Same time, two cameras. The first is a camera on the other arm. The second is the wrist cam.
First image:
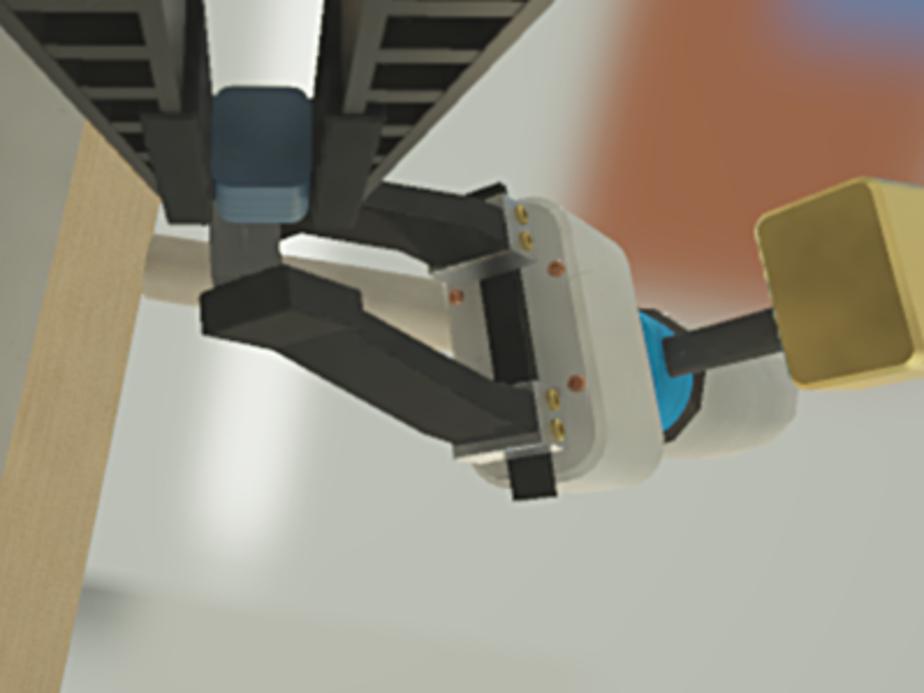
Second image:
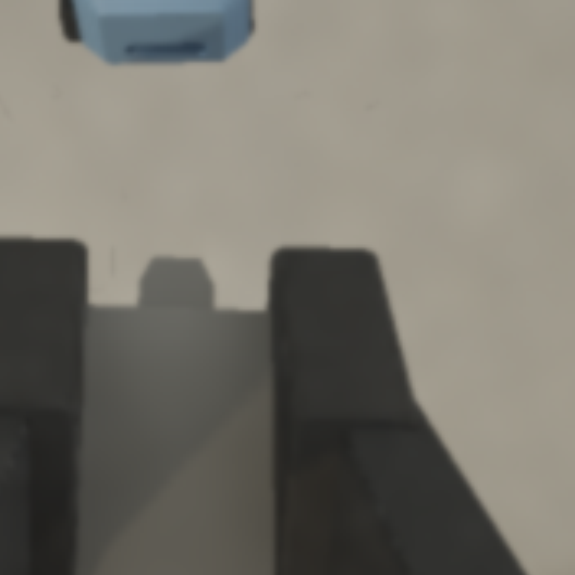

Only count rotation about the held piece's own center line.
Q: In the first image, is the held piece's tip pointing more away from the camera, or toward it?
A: Toward
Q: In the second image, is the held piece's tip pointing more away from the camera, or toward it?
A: Away
